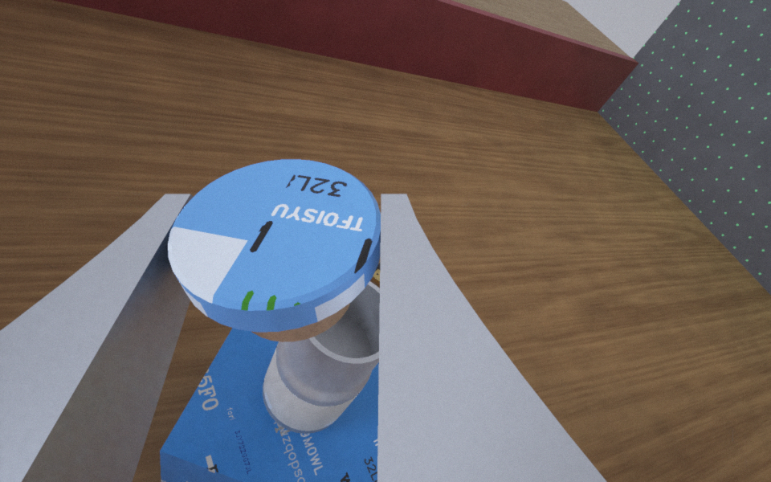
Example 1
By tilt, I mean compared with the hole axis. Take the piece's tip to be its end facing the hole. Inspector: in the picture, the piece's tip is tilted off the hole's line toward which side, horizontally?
Right

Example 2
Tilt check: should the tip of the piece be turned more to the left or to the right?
left

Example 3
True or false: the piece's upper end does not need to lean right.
false

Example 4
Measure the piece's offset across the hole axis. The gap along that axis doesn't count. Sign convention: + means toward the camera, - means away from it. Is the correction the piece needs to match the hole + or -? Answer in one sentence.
The correction is -.

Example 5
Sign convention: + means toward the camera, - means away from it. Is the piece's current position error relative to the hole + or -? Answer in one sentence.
The error is +.

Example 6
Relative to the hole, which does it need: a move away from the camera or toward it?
away

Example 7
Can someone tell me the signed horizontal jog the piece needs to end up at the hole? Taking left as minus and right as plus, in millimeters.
+17 mm
